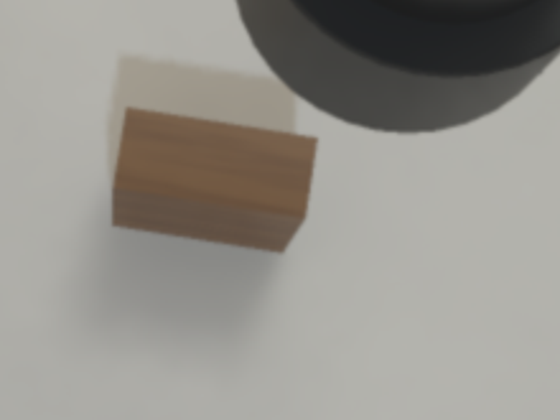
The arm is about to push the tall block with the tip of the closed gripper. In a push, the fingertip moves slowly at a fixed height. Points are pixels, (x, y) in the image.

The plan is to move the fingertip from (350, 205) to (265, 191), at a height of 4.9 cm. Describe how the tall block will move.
It slides along with almost no turn.
